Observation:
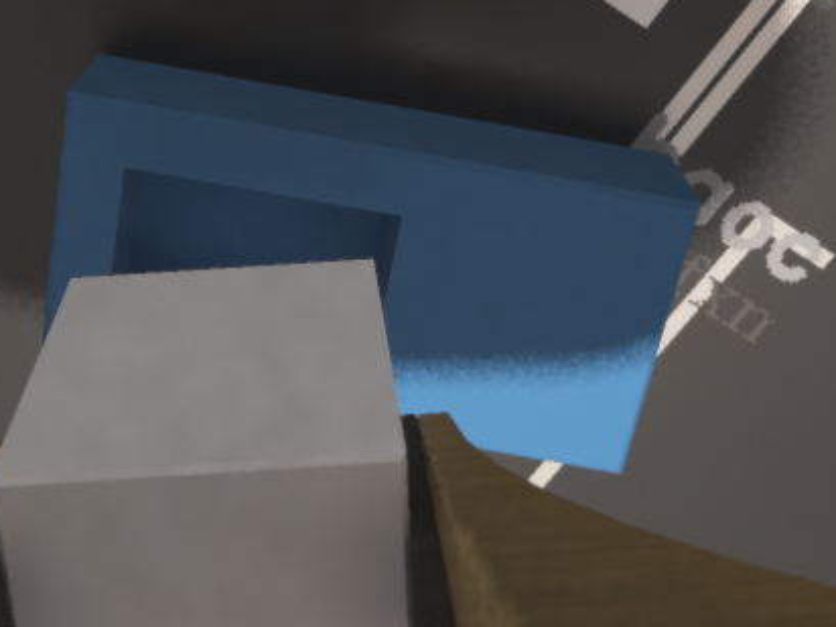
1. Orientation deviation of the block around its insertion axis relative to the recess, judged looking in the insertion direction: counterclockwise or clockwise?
counterclockwise

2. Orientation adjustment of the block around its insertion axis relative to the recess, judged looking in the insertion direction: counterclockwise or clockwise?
clockwise

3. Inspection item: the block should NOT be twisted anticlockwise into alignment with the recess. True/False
True

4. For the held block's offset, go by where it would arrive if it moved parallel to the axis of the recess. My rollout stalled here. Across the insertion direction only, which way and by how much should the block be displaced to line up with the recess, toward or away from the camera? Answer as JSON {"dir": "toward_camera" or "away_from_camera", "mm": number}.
{"dir": "away_from_camera", "mm": 8.4}

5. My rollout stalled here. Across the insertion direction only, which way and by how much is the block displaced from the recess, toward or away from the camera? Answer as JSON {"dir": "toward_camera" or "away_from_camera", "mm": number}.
{"dir": "toward_camera", "mm": 8.4}

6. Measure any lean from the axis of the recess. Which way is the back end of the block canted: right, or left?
It's canted right.

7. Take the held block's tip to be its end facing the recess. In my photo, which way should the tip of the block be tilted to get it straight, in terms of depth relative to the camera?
Toward the camera

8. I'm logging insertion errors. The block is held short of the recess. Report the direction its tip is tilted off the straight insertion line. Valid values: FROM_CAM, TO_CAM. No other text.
FROM_CAM

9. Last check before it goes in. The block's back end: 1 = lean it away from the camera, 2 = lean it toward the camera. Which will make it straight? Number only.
1
